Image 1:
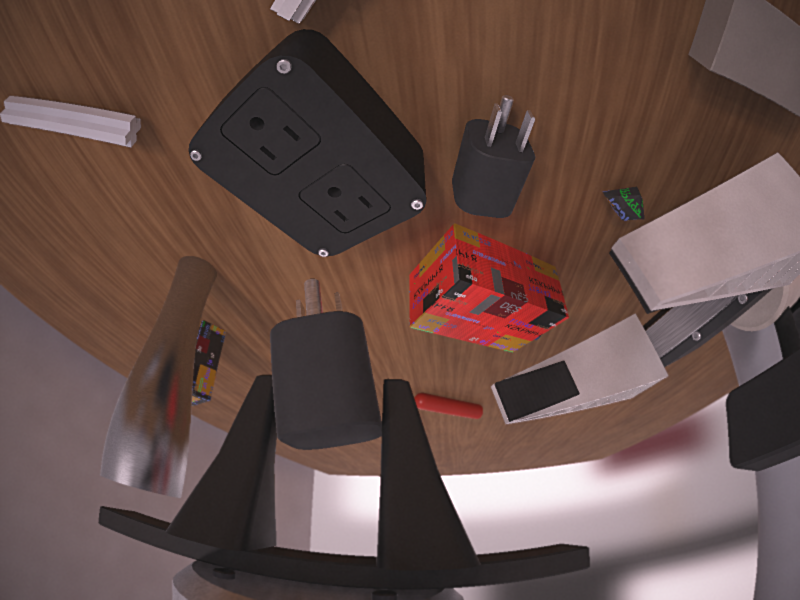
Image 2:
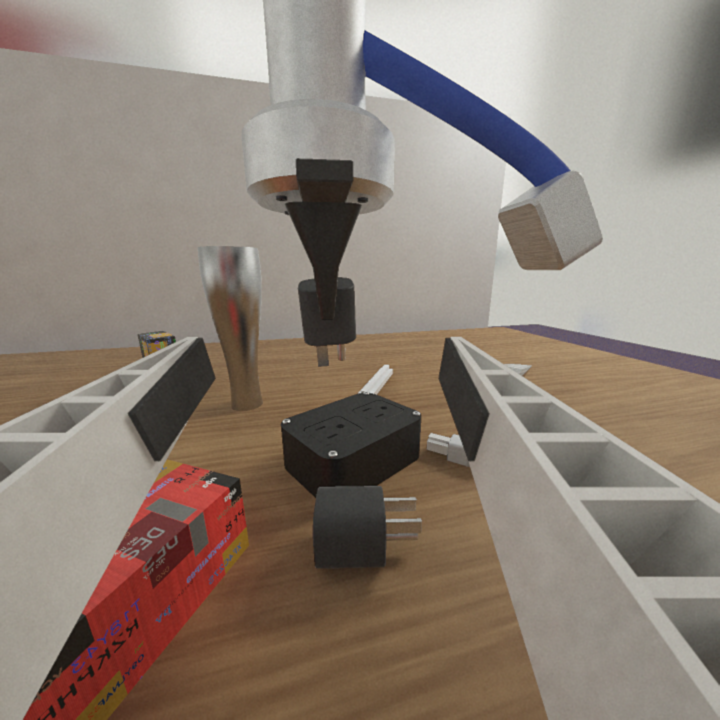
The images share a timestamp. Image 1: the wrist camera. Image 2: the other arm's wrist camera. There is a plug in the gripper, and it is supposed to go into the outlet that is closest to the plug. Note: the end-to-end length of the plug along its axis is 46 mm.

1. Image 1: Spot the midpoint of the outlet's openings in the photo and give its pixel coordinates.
(344, 201)
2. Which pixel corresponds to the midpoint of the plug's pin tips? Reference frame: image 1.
(315, 292)
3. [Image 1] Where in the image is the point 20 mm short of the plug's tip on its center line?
(321, 350)
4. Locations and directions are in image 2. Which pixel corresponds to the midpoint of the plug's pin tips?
(332, 360)
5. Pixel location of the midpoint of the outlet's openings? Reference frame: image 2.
(333, 429)
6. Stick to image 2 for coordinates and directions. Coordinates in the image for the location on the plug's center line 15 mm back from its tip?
(330, 337)
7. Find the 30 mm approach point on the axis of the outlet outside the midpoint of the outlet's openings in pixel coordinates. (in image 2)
(331, 384)
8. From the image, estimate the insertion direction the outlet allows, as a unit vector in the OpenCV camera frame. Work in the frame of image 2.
[0.01, 0.96, 0.28]
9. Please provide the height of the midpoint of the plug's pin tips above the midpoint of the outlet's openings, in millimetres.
43.4
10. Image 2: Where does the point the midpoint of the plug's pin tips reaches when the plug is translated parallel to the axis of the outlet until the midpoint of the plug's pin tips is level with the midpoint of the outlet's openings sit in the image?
(334, 425)
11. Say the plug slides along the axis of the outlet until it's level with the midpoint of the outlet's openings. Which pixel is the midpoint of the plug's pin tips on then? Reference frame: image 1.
(332, 199)
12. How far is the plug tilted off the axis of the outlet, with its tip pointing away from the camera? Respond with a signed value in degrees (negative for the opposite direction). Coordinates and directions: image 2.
12
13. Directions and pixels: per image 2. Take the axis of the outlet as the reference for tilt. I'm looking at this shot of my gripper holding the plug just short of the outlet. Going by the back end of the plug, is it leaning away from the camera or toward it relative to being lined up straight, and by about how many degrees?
Toward the camera, 12°
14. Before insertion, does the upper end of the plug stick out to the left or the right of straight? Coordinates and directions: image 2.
left
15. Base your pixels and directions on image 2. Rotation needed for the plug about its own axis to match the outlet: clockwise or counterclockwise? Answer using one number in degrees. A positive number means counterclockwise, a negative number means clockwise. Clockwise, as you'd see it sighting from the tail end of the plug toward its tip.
35
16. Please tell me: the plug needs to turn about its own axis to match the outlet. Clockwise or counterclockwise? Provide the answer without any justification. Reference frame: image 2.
counterclockwise
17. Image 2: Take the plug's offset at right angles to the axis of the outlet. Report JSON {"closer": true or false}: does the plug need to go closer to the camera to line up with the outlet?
{"closer": true}
